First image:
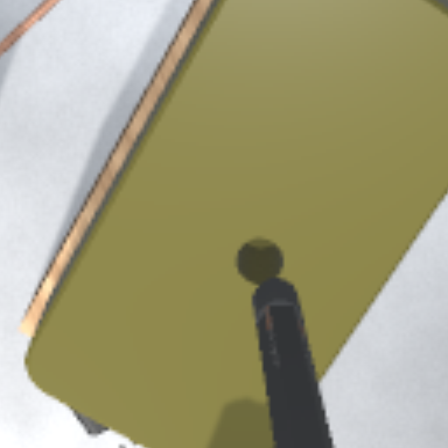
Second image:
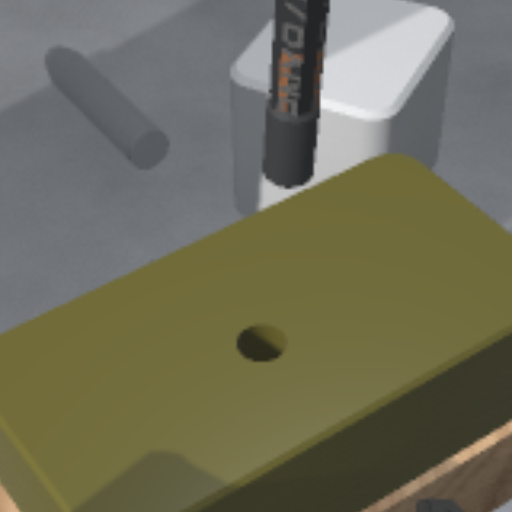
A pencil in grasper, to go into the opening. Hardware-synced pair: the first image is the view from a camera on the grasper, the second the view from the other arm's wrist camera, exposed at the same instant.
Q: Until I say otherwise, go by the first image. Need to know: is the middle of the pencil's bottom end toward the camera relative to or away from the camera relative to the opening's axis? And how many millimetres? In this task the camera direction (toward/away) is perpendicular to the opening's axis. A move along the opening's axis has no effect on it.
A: Toward, 4.3 mm
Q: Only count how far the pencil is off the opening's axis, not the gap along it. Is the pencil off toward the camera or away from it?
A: toward
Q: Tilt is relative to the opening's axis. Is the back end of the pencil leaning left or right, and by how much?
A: Right, 4°
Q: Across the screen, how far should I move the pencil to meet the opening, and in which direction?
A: 2.8 mm to the left
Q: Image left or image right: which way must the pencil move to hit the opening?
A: Image left
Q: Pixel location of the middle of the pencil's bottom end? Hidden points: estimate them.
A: [275, 298]
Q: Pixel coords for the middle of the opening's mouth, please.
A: [259, 261]
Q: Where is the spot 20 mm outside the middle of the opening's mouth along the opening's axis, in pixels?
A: [258, 295]
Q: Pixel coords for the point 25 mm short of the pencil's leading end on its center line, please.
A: [285, 349]
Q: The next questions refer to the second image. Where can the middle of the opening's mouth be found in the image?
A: [261, 342]
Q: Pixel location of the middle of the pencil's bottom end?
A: [287, 175]
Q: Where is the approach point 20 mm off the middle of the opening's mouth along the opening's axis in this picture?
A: [260, 257]
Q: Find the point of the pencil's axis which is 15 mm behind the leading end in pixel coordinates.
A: [294, 93]
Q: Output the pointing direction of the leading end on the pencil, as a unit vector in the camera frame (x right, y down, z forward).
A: [-0.05, 0.61, 0.79]
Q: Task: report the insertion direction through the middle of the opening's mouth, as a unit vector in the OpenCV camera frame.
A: [0.02, 0.62, 0.78]
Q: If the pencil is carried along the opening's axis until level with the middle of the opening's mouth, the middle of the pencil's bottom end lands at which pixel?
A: [286, 331]
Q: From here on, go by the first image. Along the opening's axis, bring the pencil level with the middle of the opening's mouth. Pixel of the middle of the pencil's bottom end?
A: [275, 239]
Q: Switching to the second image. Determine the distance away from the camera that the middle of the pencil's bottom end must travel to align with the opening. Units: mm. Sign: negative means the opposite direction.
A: -2.7
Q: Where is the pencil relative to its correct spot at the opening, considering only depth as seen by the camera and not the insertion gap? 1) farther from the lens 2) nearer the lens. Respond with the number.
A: 1
